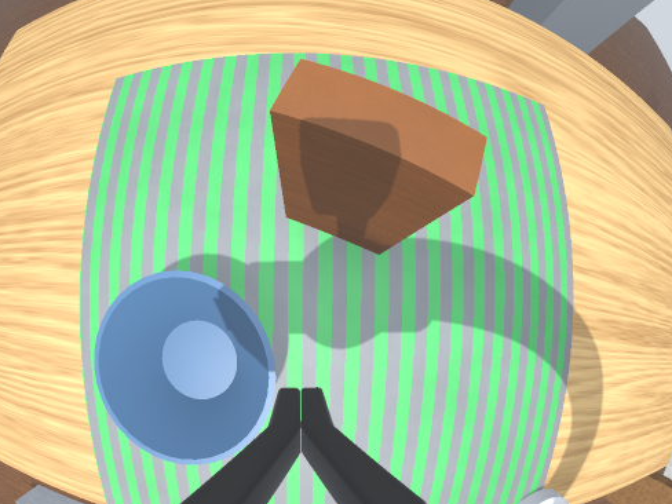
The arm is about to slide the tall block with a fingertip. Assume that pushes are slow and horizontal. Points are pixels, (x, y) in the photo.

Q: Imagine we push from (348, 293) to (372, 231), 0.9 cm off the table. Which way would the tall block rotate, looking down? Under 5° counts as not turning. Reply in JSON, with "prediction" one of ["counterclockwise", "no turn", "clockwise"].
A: {"prediction": "counterclockwise"}
